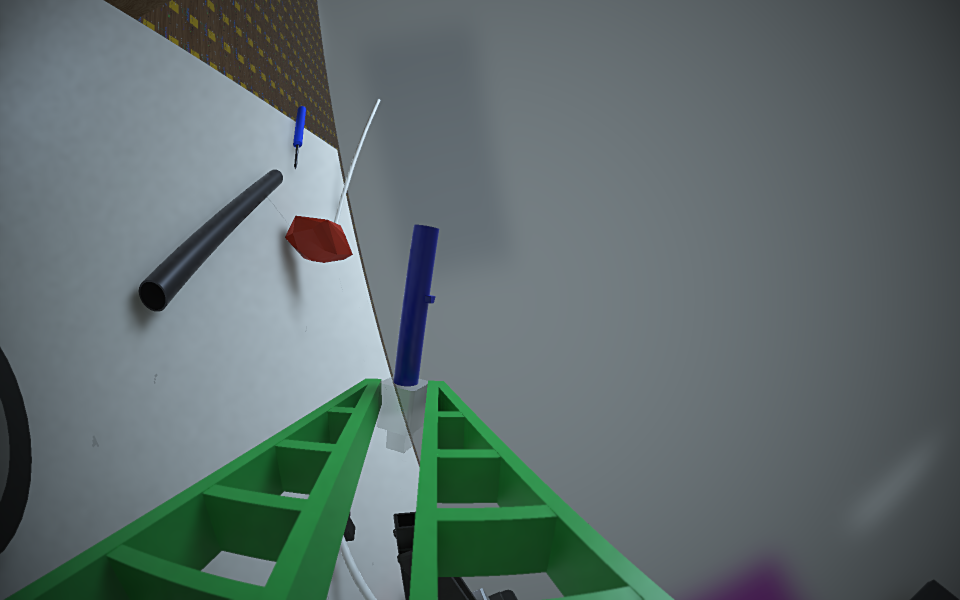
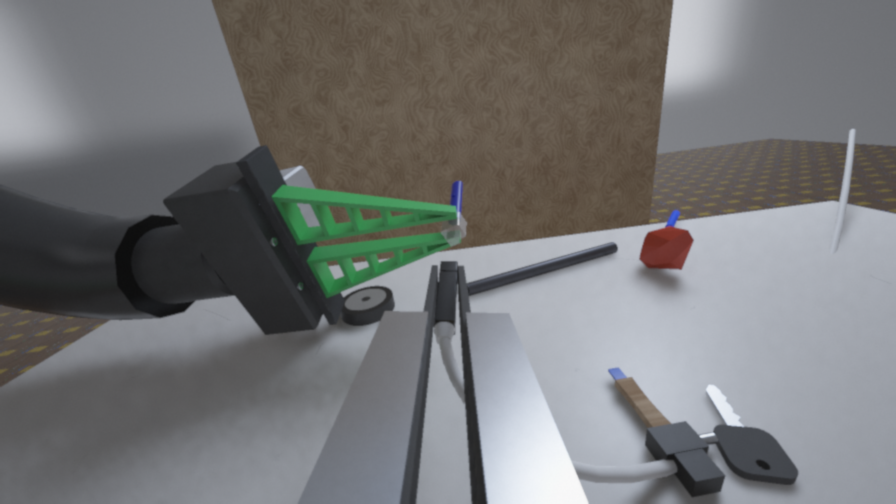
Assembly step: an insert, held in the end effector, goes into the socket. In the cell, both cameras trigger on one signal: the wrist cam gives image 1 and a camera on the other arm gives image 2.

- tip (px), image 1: (399, 447)
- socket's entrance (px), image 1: (408, 519)
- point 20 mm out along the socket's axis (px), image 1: (402, 464)
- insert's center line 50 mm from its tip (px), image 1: (420, 266)
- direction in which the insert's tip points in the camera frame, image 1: [-0.15, 0.99, 0.07]
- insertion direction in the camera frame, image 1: [0.00, 0.99, 0.12]
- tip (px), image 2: (452, 242)
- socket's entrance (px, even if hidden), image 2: (449, 267)
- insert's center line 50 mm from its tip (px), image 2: (456, 193)
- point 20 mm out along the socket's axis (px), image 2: (450, 245)
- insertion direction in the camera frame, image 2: [-0.05, 0.56, -0.82]
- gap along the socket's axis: 25.0 mm
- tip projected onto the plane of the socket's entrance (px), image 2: (451, 268)
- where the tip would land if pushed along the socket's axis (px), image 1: (405, 518)
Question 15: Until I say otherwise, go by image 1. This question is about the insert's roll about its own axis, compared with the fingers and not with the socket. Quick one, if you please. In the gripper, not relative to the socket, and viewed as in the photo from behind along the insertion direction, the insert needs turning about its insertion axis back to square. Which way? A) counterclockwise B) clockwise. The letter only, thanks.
A
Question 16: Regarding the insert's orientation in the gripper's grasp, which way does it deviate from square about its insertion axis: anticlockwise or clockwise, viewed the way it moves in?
Clockwise
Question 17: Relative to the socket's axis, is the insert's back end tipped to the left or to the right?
right
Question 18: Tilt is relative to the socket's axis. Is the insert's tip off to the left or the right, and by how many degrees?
The left, 9°
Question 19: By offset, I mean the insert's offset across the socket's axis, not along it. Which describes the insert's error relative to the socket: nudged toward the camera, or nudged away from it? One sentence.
It's nudged away from the camera.
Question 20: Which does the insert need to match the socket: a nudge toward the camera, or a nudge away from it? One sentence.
It needs a nudge toward the camera.
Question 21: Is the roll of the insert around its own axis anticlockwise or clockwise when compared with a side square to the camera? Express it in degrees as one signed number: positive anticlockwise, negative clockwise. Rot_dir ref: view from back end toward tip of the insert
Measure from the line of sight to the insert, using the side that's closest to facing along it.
-24
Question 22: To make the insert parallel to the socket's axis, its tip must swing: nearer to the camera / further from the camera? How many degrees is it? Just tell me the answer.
further, 1°
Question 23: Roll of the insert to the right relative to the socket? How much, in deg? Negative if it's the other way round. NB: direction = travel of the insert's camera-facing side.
-30
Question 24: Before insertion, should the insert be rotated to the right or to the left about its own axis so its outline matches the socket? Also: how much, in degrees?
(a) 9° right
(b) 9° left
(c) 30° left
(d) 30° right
d
